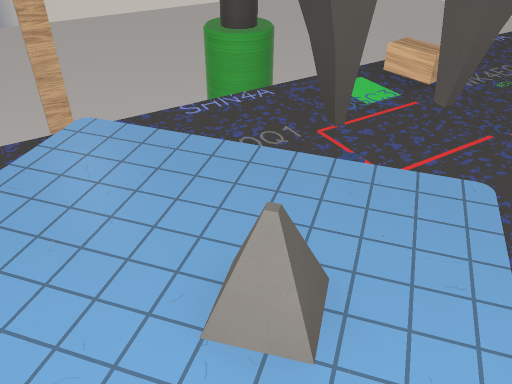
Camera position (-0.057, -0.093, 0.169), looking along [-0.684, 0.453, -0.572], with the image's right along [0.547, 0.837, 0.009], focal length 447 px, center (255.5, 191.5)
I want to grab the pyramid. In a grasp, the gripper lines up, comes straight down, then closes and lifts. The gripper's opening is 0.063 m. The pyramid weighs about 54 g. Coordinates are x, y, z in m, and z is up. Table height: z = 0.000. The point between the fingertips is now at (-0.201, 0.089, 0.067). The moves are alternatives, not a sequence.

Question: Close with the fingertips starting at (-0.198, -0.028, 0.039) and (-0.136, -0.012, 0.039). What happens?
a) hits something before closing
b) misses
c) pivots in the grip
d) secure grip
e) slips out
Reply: e

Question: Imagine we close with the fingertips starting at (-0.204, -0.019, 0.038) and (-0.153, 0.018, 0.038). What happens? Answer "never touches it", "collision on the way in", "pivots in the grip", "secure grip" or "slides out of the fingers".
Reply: secure grip

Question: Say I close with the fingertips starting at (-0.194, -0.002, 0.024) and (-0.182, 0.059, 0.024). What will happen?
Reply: A finger hits the pyramid on the way in.
